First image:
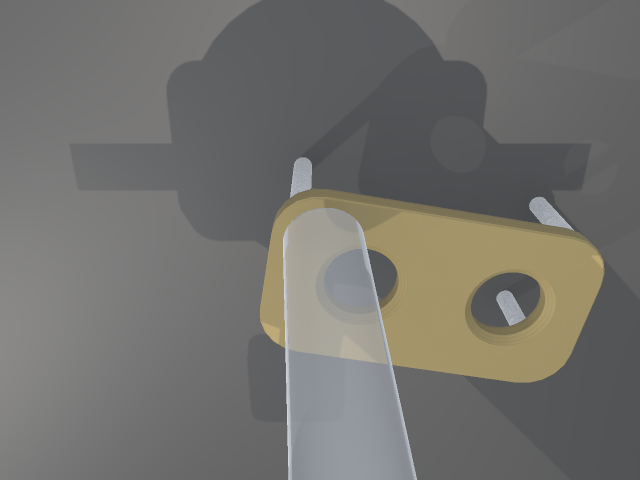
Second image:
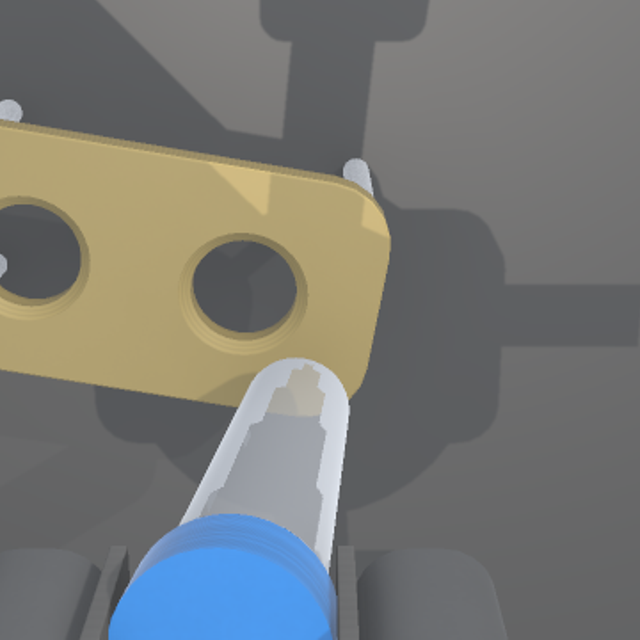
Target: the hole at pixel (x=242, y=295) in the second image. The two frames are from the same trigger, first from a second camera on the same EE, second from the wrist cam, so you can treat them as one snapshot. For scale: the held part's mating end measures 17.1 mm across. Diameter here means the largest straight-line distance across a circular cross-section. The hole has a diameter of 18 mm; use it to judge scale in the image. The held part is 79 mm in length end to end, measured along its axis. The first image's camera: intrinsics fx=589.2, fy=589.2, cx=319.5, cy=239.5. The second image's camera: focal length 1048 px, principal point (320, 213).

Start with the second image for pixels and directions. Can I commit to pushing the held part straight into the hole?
No. Swing the held part's tail end 5 degrees to the right and 10 degrees away from the viewer, pivoting on its tip. Shift the held part 11.0 mm to the left and 15.2 mm toward the viewer. Then guide it straight in.
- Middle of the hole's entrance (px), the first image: (361, 286)
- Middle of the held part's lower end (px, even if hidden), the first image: (323, 239)
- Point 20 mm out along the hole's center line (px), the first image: (367, 335)
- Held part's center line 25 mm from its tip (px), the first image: (333, 321)
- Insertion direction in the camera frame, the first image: [0.00, -0.43, 0.90]
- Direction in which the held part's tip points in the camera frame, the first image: [-0.07, -0.59, 0.81]
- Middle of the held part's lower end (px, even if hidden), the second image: (297, 407)
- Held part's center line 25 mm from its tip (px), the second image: (281, 458)
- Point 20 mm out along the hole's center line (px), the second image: (233, 341)
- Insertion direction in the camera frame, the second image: [0.00, -0.27, 0.96]
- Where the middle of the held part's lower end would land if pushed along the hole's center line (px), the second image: (298, 385)
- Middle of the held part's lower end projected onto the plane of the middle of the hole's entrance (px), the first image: (323, 222)
